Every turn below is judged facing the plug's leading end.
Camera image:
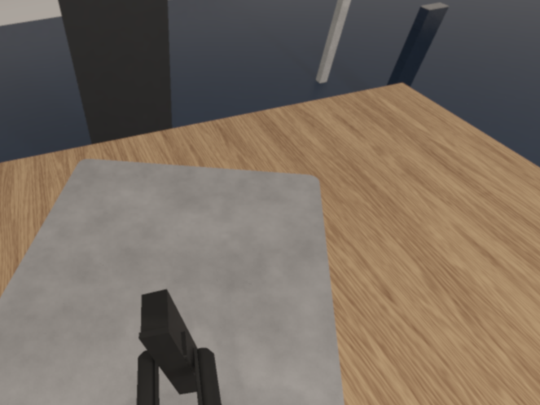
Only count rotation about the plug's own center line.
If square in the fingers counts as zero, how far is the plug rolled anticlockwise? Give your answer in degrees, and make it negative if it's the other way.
-15
